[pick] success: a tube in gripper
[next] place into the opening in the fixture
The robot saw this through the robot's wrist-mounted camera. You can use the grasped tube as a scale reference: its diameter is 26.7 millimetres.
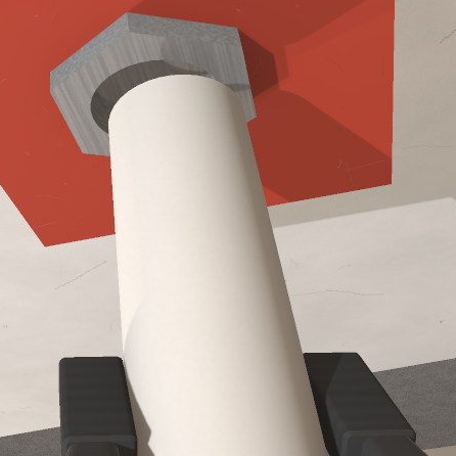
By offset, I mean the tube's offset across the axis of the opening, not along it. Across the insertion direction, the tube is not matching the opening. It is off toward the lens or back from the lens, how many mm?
Toward the lens, 4.2 mm.
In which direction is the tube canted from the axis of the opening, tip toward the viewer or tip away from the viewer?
away
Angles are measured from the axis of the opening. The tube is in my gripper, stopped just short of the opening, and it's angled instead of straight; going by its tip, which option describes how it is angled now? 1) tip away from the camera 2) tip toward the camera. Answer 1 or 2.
1
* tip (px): (175,122)
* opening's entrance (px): (155,104)
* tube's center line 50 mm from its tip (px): (212,369)
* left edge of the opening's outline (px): (91,113)
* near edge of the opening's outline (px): (148,61)
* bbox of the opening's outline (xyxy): [90, 59, 221, 143]
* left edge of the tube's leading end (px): (109,131)
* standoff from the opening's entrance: 8.7 mm
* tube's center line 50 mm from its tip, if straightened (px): (215,377)
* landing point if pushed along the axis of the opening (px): (170,89)
